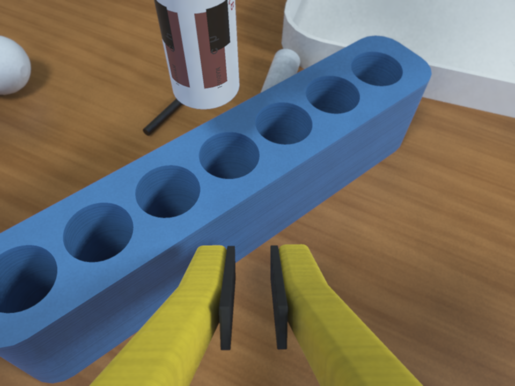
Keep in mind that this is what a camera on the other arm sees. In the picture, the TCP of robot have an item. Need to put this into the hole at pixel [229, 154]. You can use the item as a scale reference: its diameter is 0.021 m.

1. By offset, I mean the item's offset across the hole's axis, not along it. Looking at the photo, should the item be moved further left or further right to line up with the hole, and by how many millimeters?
Further right, 6.5 mm
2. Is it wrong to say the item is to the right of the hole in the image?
Yes
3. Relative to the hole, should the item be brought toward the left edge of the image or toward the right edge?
It should be brought toward the right edge.
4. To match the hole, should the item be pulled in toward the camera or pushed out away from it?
Pulled in
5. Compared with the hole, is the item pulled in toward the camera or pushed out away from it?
Pushed out
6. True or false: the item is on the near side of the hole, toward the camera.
False
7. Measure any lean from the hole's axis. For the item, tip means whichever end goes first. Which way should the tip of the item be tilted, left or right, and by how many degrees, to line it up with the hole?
Left, 2 degrees
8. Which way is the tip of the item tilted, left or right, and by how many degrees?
Right, 2 degrees
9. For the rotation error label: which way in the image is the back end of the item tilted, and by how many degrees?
Left, 2°
